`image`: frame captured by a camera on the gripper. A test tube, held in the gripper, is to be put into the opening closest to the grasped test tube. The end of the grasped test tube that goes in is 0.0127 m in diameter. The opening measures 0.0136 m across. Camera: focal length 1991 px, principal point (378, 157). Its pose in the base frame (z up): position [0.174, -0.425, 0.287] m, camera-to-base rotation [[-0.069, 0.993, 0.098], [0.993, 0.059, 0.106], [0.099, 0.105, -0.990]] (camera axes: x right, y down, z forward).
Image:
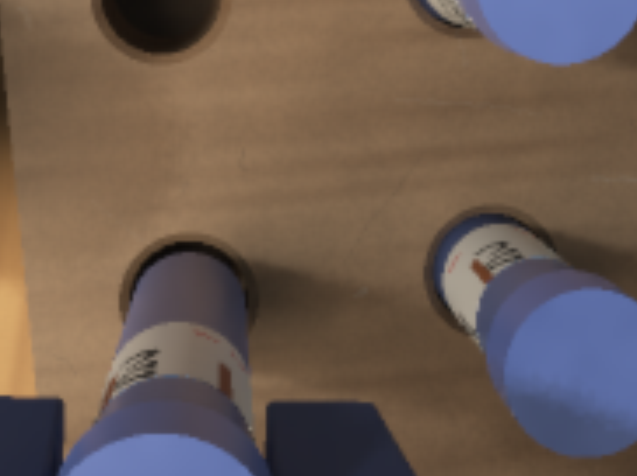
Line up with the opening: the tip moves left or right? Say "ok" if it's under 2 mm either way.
ok

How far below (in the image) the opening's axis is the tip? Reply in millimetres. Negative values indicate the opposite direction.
0.0

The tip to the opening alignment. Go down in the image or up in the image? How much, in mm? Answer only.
0.0 mm

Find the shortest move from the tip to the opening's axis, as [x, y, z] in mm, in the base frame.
[0.0, 0.0, 0.0]

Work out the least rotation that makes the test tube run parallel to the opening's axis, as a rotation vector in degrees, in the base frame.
[-1, 1, 0]

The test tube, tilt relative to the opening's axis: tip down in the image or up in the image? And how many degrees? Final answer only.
1° down

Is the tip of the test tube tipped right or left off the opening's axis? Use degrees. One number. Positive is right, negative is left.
1

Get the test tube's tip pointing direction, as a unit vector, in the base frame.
[0.02, 0.03, -1.00]
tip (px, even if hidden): (189, 307)
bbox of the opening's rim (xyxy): [129, 242, 248, 359]
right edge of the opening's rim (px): (248, 300)
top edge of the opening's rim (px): (188, 242)
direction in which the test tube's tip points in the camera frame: [-0.08, -0.08, 0.99]

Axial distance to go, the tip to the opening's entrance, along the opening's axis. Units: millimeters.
Can't tell exactly when looking along the axis: probably 0 to 23 mm. A side view would help.
